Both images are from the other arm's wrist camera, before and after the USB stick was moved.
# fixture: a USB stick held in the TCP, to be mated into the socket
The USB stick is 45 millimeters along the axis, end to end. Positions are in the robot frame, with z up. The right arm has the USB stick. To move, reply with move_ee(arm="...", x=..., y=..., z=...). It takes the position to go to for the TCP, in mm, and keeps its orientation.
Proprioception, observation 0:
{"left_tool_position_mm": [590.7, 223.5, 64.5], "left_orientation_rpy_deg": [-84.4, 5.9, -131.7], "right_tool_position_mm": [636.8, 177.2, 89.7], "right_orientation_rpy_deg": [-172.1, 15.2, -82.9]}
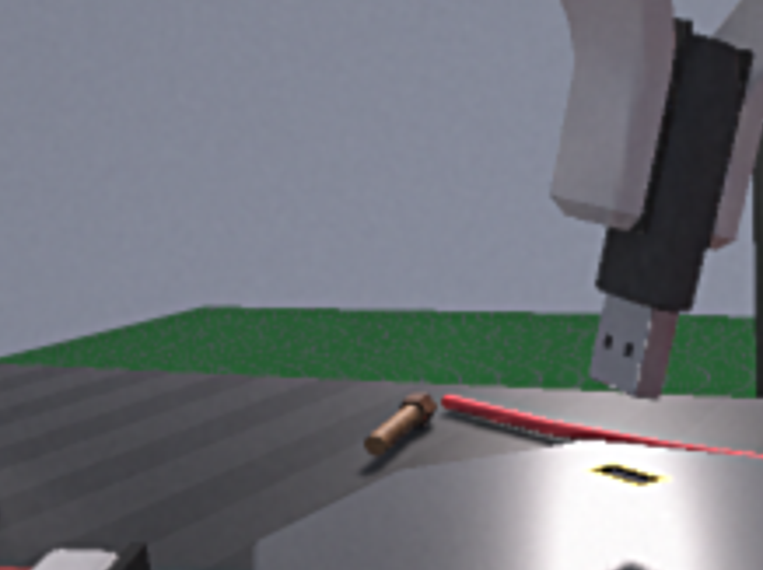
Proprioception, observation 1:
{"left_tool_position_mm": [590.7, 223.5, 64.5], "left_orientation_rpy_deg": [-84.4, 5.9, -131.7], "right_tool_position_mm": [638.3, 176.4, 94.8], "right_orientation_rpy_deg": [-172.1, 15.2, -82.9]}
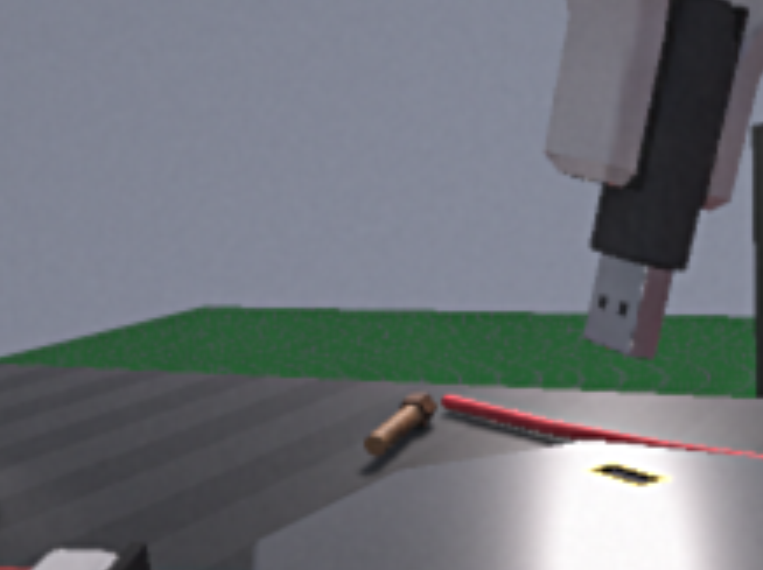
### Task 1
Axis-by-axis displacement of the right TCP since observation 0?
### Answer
[1.5, -0.8, 5.1]

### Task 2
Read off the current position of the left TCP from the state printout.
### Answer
[590.7, 223.5, 64.5]

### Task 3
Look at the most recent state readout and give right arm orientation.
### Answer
[-172.1, 15.2, -82.9]

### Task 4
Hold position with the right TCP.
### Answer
move_ee(arm="right", x=638.3, y=176.4, z=94.8)
